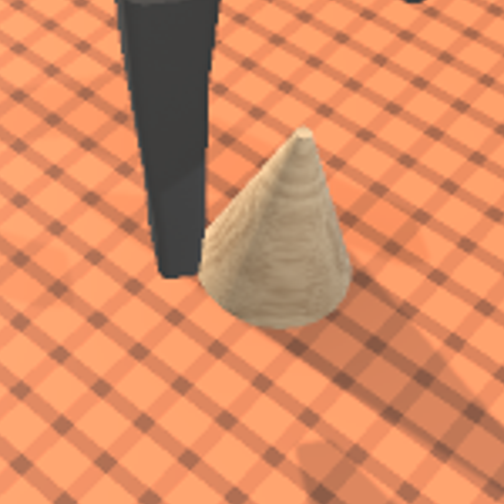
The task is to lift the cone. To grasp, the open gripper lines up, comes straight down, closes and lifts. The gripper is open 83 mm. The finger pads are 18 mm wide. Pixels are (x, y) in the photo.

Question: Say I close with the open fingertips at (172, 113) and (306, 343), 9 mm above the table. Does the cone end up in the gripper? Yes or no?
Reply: Yes
